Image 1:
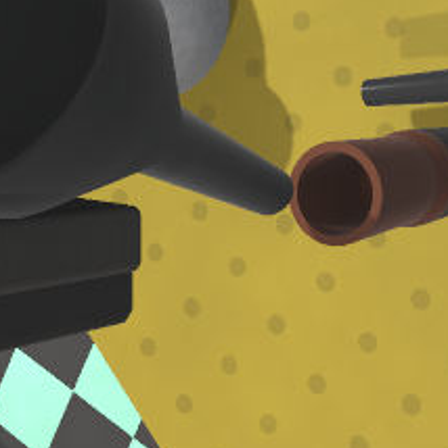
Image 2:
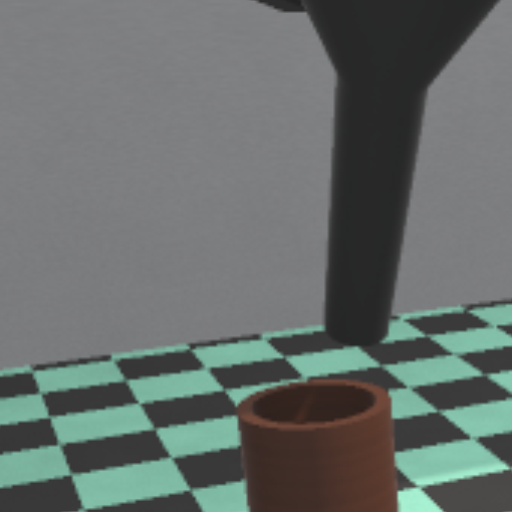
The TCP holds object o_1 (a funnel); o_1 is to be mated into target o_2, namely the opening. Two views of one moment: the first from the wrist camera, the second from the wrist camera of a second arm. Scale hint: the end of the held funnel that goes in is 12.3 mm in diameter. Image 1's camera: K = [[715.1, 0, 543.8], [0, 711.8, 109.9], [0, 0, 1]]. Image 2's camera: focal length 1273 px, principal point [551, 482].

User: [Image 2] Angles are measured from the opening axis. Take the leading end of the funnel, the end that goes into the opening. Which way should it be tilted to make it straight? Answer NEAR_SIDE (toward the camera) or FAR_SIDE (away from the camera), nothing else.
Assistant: NEAR_SIDE
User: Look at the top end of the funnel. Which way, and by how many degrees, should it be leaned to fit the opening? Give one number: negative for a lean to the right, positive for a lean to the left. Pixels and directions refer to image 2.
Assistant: +8°
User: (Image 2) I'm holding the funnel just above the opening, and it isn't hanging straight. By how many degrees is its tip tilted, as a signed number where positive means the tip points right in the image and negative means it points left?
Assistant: -8°
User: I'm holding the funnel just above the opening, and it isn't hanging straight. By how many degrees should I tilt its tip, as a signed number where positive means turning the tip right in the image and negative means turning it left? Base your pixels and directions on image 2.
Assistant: 8°
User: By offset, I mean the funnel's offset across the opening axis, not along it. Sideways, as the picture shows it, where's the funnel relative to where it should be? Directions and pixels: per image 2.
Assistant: Too far right
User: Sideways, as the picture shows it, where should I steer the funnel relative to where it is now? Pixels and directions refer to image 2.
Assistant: Further left
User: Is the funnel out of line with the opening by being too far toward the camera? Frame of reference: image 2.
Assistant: No
